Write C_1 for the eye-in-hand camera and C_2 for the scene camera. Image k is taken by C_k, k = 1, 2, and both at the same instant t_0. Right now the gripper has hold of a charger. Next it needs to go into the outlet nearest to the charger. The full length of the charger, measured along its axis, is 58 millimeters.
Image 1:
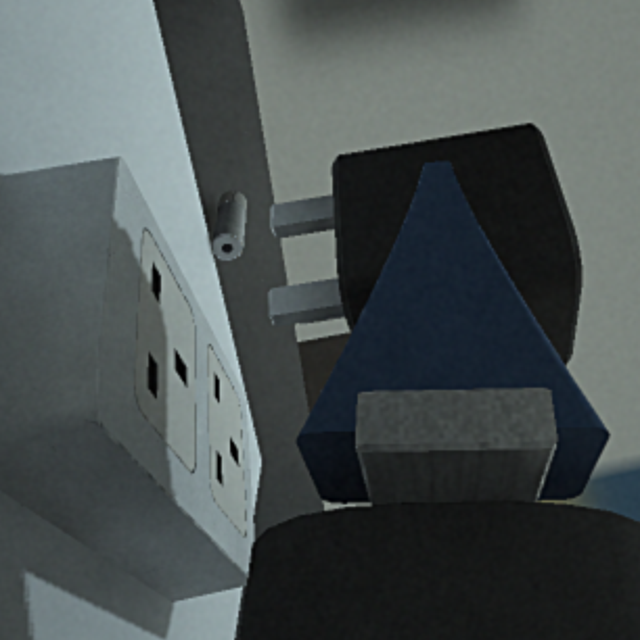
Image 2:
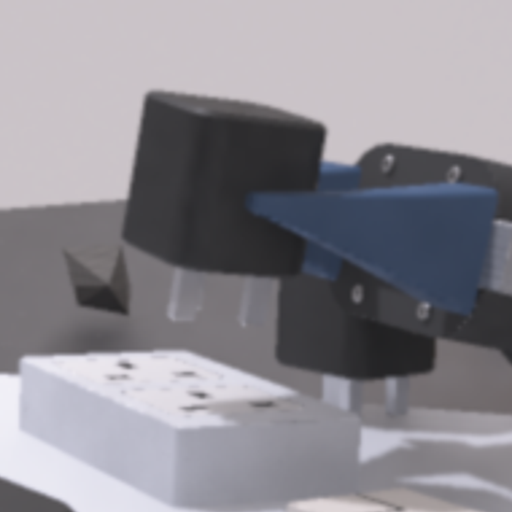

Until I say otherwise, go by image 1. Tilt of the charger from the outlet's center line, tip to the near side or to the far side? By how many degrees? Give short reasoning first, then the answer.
If it were straight, the charger would be seen about 84° from end-on
It's seen about 77° from end-on
Its rear end leans 84 - 77 = 7° to the near side, so its tip points to the far side
So: far side, 7°

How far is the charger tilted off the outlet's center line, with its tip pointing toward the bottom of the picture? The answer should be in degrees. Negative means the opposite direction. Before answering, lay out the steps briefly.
Tip at [284, 289]
50 mm back along its center line: [517, 251]
If it were straight, that would be at [511, 247]
The difference has a component of 6.0 px toward the bottom of the picture
At about 4.63 px/mm, that's 6.0 / 4.63 = 1.3 mm
Its rear end leans asin(1.3 / 50) = 1° that way, so its tip points toward the top of the picture
So: -1

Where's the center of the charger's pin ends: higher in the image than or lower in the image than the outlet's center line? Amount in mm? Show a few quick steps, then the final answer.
Tip at [284, 289], outlet at [170, 351]
Gap along the axis ≈ 25.3 mm
Pushed straight in, it lands at [164, 311]
Its miss has a component of 40.2 px toward the top of the picture
Scale that way ≈ 4.78 px/mm
Offset = 40.2 / 4.78 = 8.4 mm
So: higher, 8.4 mm
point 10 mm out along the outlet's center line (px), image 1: [218, 341]
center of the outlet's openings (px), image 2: [212, 399]
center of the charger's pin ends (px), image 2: [200, 313]
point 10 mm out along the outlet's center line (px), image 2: [214, 364]
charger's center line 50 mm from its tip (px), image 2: [231, 134]
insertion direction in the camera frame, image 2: [-0.04, 0.99, 0.11]
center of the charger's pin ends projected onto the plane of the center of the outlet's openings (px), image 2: [196, 403]

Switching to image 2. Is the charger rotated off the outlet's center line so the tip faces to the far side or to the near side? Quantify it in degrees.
far side, 2°
